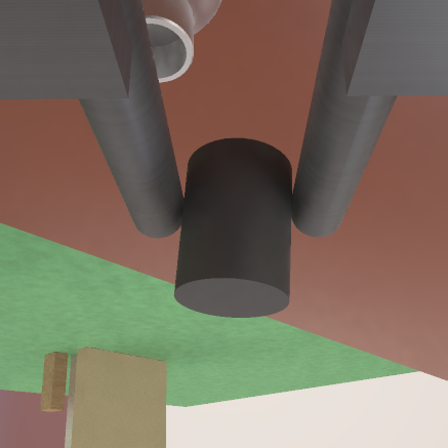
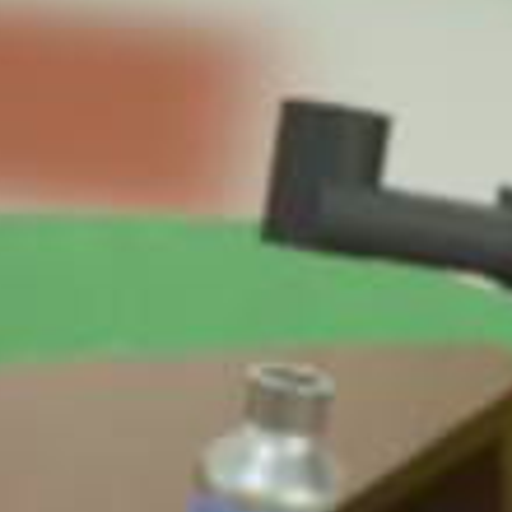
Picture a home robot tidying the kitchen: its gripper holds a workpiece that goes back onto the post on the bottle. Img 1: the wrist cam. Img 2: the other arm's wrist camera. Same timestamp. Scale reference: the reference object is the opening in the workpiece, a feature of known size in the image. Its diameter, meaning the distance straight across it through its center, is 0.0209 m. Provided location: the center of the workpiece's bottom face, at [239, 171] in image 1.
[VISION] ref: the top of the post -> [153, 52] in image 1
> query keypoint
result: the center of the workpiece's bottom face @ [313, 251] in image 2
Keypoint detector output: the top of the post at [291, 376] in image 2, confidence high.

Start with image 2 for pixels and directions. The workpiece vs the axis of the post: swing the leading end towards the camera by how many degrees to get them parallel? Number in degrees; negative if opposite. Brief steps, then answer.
If it were straight, the workpiece would be seen about 82° from end-on
It's seen about 88° from end-on
Its back end leans 88 - 82 = 6° further from the camera, so its leading end points nearer to the camera
=> -6

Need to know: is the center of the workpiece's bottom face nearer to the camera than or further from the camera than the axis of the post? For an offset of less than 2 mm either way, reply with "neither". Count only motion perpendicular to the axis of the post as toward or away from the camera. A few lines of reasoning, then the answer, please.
Image 2: leading end at [313, 251], post at [291, 376]
Image 1: leading end at [239, 171], post at [153, 52]
Let g be the gap along the axis, d the offset away from image 2's camera, and s the offset to the right in image 2
s ≈ -0.1 mm
In image 2 it looks 27.8 mm out along the axis: 0.97 g + 0.23 d = 27.8
In image 1 it looks 20.3 mm across the axis (right is positive): -1.0 d - 0.04 s = 20.3
Solving: g = 33.5 mm, d = -20.3 mm
=> nearer
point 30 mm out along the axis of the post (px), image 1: [151, 154]
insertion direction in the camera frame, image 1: [-0.04, -0.95, 0.32]
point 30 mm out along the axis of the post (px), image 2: [313, 254]
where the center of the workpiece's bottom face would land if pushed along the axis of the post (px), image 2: [287, 397]
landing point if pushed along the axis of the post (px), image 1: [233, 59]
